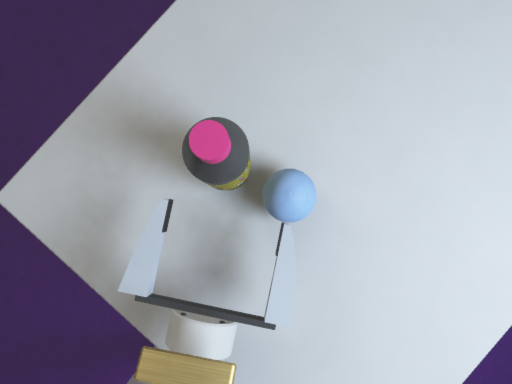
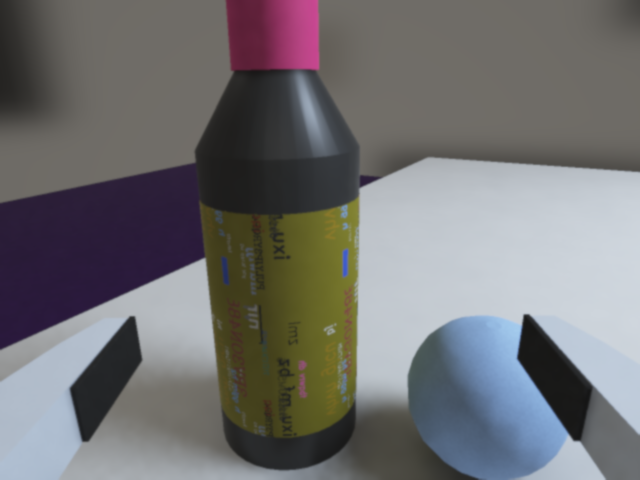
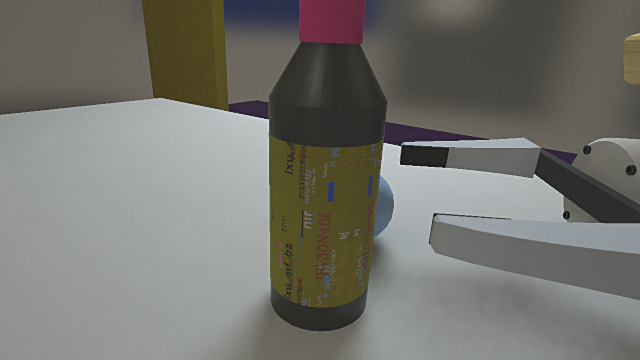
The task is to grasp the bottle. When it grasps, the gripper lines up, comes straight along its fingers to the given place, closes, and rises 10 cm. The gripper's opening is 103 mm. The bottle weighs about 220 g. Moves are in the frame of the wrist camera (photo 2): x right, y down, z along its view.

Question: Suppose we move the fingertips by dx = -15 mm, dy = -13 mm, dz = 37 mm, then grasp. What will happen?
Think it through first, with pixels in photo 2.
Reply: Open fingertips: [138, 278] and [429, 276]
Their height above the table: 68 mm
Way in: clear.
The fingers overlap it by 20 mm from their tips.
Width at the pads: 51 mm
Once gripped, the pads press on it about 15° from head-on.
Weight: about 220 g
Center of mass: [283, 269]
The pads can hold that.
Answer: It's held firmly, and lifts cleanly.

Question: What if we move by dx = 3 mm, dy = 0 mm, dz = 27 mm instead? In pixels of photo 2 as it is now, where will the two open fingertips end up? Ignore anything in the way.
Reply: [181, 320] and [491, 318]

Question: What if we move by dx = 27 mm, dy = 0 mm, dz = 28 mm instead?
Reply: [253, 319] and [563, 318]

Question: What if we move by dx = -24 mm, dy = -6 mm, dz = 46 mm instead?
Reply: [123, 294] and [398, 293]

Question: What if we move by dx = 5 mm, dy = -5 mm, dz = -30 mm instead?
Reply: [106, 344] and [612, 342]
